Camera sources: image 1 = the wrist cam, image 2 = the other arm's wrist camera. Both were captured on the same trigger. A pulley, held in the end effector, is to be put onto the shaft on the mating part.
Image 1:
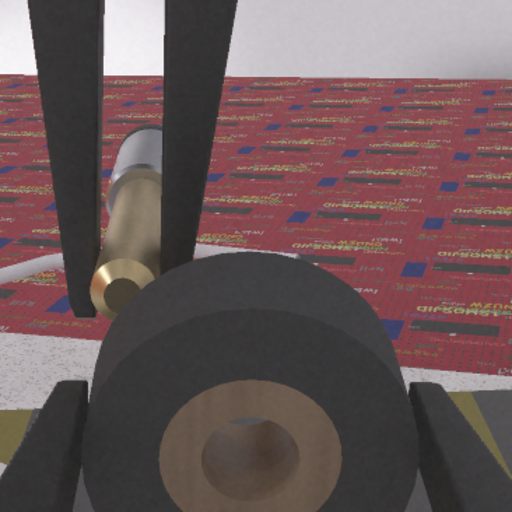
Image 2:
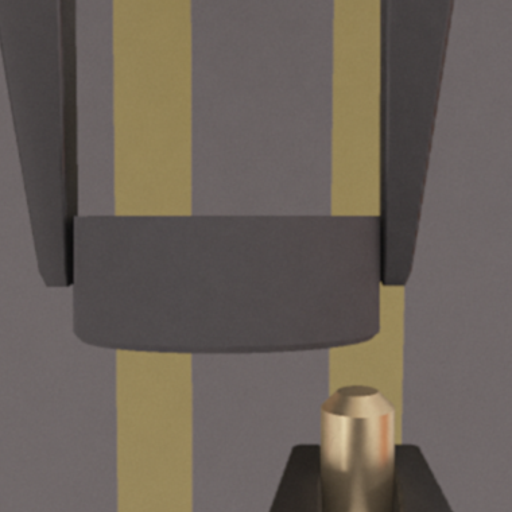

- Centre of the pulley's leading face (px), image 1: (246, 386)
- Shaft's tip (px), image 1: (122, 296)
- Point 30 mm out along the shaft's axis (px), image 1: (98, 415)
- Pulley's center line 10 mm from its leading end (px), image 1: (249, 438)
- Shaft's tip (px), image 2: (357, 391)
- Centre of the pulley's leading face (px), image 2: (228, 336)
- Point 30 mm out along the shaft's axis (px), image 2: (359, 109)
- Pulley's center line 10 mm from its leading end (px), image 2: (228, 249)
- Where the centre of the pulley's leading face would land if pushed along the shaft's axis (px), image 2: (229, 369)
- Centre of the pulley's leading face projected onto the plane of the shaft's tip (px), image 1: (245, 372)

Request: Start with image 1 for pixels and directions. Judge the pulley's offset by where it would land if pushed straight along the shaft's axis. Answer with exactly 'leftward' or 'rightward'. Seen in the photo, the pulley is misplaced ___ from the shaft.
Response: rightward

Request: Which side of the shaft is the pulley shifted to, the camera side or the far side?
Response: The far side, 9 mm.

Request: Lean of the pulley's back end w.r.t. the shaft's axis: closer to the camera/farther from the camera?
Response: Farther

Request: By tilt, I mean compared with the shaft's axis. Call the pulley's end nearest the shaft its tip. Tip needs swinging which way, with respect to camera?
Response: Away from the camera.

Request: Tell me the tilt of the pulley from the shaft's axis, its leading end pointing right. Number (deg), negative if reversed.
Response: -0.3
